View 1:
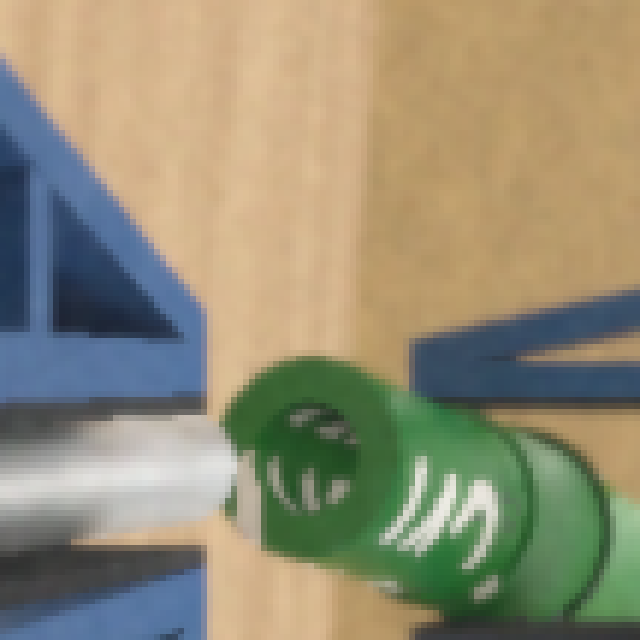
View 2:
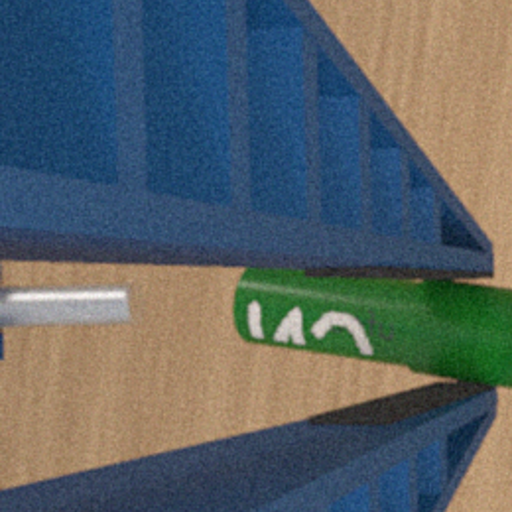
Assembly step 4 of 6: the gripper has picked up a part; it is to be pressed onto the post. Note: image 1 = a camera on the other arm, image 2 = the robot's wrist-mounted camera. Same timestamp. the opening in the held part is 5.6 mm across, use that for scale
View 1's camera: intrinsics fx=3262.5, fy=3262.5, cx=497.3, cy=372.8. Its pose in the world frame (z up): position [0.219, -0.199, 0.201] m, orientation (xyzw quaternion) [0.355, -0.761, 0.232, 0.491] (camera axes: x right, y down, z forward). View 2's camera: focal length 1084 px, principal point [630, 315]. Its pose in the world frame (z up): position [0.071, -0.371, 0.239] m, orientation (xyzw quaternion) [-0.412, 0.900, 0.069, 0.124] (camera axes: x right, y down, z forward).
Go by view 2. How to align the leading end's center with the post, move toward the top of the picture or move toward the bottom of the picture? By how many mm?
0.1 mm down
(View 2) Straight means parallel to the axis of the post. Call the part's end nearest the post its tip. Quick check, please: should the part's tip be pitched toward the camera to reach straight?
Yes
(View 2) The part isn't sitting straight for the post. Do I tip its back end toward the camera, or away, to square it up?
Away
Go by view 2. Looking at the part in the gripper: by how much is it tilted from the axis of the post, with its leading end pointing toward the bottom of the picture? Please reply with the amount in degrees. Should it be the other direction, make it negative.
-9
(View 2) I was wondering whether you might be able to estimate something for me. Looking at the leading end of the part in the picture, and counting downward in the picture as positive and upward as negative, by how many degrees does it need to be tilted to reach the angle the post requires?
+9°
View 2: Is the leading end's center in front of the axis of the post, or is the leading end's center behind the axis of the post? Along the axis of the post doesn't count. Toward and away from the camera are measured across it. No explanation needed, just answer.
In front
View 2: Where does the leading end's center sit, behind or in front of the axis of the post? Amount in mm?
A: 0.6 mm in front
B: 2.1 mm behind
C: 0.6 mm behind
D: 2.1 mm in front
D
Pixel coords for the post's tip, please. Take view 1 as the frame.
[182, 466]
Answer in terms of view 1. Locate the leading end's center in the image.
[305, 456]
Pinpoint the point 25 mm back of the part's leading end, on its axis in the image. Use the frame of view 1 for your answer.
[456, 513]
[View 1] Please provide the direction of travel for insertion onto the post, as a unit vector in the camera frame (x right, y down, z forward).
[-0.17, 0.00, -0.98]
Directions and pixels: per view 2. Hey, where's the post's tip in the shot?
[137, 303]
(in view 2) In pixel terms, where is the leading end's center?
[254, 300]
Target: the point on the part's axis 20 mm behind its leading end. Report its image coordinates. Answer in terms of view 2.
[409, 323]
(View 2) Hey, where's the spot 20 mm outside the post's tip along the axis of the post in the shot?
[296, 300]
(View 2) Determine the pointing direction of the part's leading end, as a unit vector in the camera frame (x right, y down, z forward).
[-0.98, -0.14, 0.16]
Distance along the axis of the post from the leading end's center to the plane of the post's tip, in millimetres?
15.5 mm
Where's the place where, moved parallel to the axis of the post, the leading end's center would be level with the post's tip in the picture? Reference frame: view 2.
[129, 303]
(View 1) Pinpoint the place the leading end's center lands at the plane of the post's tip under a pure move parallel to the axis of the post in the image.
[226, 465]
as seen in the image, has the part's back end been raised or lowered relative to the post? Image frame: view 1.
it's been lowered.
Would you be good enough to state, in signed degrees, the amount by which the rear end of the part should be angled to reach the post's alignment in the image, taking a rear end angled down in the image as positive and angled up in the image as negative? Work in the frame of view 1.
-10°
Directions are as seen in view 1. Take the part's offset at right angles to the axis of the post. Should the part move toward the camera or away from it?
away
